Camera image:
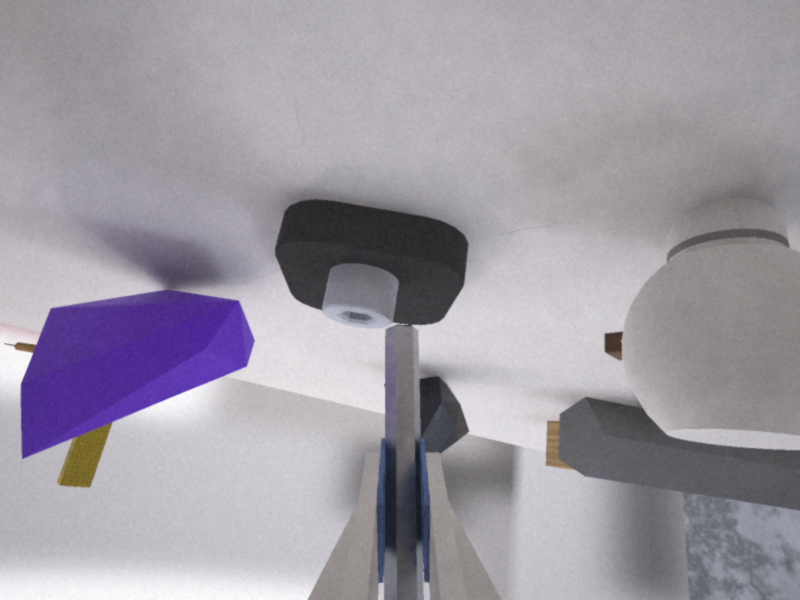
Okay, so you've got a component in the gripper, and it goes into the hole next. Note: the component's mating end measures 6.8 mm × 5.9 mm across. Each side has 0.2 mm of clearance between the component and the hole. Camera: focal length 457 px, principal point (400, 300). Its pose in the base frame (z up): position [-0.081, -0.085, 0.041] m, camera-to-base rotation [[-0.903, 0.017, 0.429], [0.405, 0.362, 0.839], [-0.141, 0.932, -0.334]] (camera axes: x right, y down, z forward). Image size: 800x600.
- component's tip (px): (401, 328)
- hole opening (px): (357, 318)
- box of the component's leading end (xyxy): [388, 324, 415, 331]
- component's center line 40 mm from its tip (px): (403, 549)
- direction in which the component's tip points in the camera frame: [-0.01, -0.95, 0.32]
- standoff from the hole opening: 1.7 mm
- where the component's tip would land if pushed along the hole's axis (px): (403, 320)
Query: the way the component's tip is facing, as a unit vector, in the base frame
[0.13, -0.07, -0.99]
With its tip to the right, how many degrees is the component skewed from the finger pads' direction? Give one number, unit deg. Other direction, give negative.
0
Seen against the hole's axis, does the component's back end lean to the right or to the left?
right
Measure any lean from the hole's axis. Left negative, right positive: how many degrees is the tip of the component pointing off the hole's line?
-8°
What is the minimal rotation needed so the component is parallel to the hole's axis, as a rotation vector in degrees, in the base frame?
[4, 7, 0]
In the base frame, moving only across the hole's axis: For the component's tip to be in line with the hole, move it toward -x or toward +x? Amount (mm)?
+x, 10.1 mm
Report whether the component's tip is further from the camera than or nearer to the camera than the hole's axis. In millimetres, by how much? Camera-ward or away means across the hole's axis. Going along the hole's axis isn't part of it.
nearer, 3.7 mm
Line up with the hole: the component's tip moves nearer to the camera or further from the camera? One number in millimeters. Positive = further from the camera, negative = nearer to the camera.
3.7
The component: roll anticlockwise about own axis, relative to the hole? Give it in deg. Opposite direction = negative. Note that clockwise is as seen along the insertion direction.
-5
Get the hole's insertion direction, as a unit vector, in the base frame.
[0.00, 0.00, -1.00]
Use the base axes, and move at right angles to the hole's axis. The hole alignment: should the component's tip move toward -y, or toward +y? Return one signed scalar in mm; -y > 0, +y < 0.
1.4
